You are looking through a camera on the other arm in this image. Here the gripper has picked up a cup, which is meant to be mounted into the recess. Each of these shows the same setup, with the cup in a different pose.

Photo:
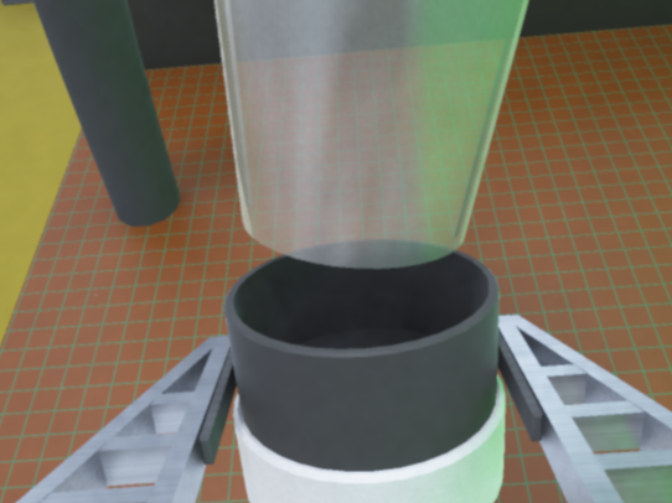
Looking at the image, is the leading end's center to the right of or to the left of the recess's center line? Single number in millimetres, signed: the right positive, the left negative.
0

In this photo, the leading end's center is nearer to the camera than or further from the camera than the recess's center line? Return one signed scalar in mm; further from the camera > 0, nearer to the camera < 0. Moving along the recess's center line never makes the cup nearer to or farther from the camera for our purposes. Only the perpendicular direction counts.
9
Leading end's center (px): x=354, y=220

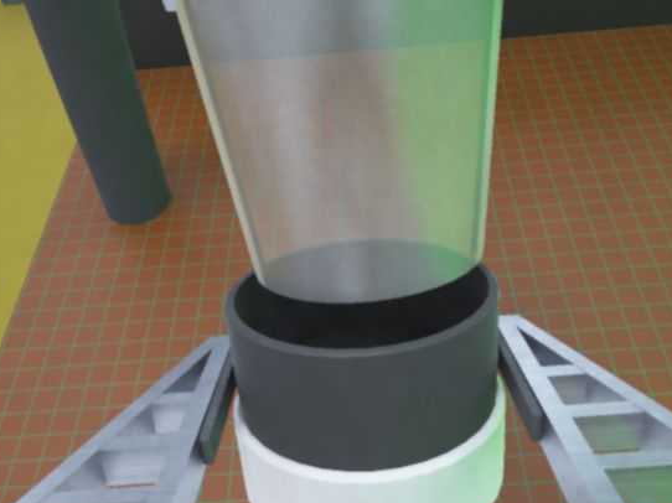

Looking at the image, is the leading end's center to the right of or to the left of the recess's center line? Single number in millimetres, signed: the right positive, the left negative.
2

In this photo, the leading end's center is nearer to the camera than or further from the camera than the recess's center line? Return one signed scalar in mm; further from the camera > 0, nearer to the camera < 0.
4
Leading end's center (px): x=368, y=255

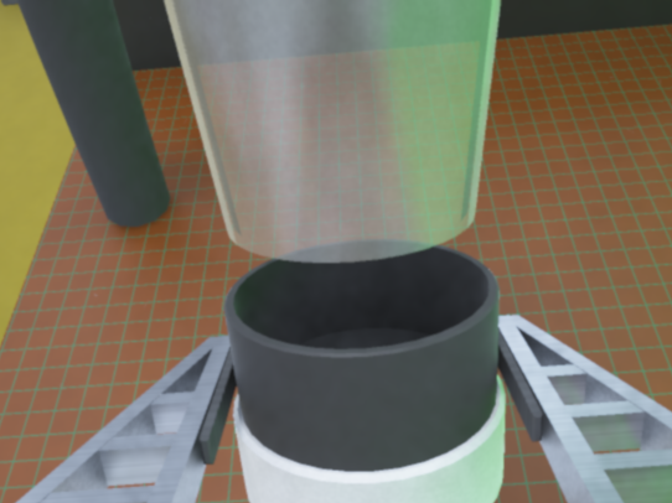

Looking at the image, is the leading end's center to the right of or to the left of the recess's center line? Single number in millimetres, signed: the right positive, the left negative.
-1

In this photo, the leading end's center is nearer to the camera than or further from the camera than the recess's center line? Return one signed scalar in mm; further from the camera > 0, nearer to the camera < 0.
-2
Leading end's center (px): x=350, y=215

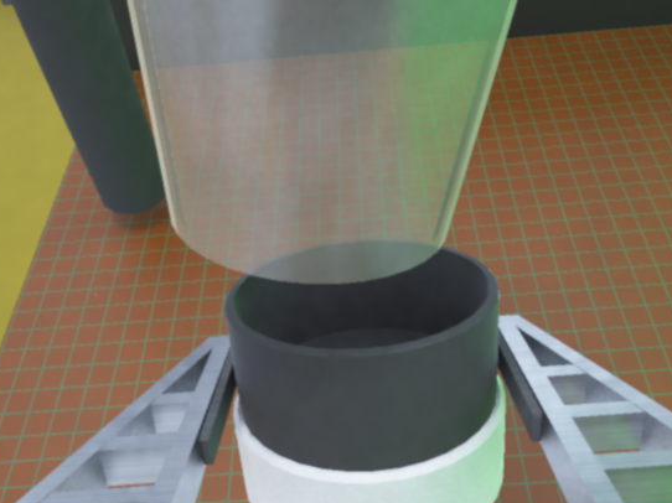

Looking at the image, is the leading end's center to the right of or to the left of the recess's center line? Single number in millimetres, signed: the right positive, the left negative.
-7

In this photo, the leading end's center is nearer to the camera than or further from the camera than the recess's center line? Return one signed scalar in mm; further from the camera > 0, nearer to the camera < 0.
-11
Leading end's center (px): x=311, y=210

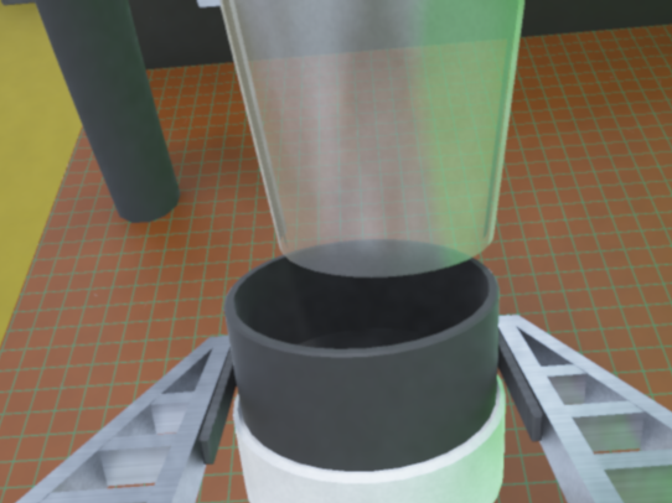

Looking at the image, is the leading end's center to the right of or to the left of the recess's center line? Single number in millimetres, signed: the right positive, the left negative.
5

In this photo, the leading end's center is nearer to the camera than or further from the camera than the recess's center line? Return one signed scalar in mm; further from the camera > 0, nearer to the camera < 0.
13
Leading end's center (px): x=385, y=233

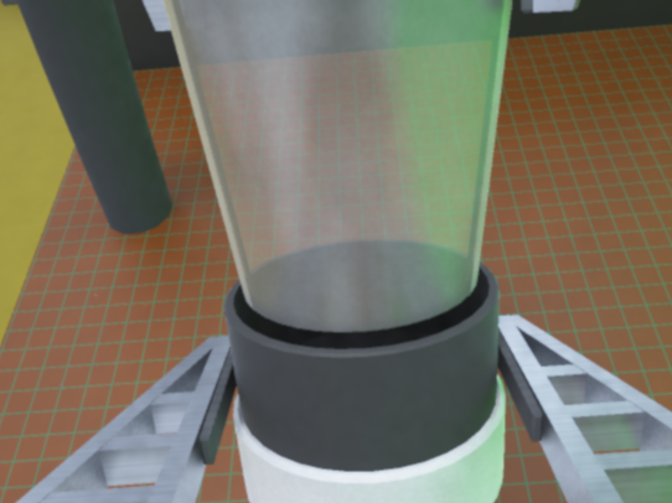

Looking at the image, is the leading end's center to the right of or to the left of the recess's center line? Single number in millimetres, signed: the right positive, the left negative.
0

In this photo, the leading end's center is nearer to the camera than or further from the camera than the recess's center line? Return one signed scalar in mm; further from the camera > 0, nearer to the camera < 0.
0
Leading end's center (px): x=359, y=277

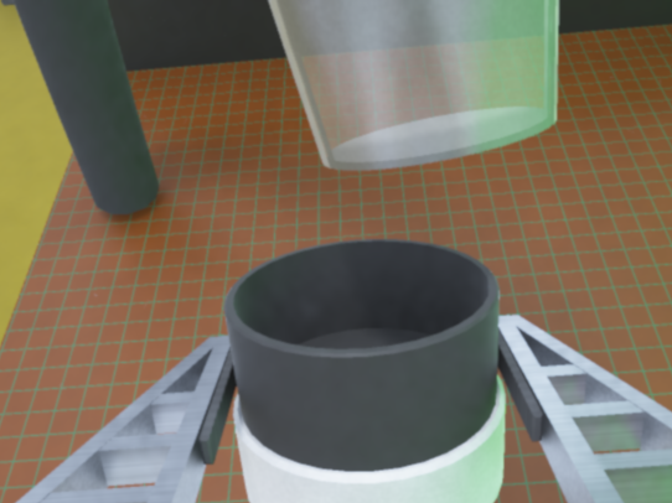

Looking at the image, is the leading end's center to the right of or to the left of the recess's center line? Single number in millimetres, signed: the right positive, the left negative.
14

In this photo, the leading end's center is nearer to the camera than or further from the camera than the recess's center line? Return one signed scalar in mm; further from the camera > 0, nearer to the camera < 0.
10
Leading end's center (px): x=436, y=138
